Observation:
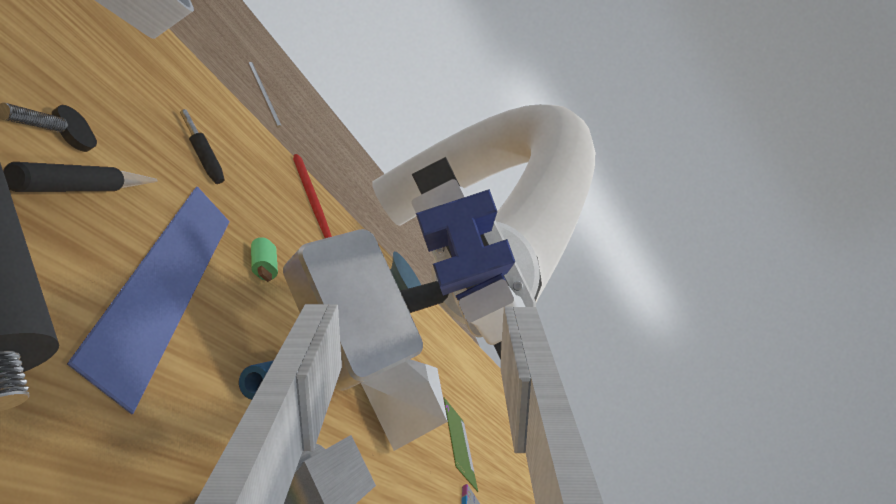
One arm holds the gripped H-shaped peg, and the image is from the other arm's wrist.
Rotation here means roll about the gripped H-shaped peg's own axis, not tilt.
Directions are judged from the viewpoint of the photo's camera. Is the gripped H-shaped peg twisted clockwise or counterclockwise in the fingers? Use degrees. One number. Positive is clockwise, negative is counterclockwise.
7
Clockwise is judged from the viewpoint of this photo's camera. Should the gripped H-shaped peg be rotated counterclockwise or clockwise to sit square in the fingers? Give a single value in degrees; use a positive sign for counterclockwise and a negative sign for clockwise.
7
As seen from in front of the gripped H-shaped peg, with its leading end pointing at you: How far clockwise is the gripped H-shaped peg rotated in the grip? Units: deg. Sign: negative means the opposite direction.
7
